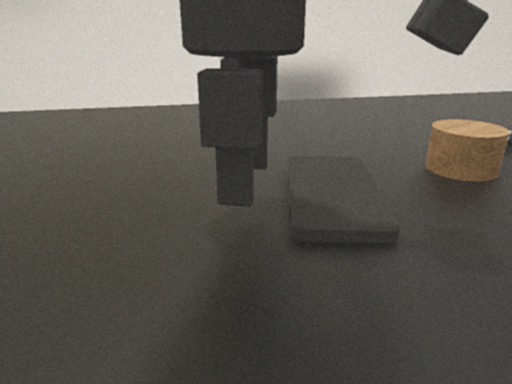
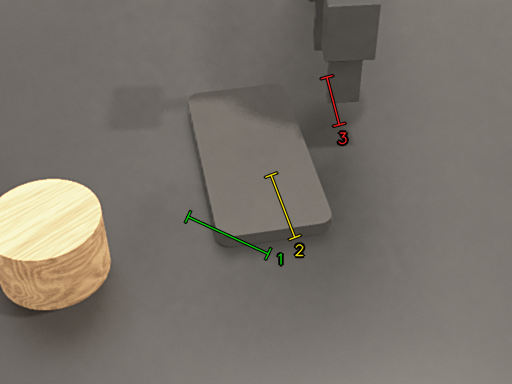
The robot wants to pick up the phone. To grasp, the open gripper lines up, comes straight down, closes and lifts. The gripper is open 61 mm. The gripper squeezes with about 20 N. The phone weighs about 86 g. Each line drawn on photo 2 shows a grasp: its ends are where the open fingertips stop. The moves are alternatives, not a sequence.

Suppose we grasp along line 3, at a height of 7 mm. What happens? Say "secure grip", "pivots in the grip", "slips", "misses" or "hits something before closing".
misses

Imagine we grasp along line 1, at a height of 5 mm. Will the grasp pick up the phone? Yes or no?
No
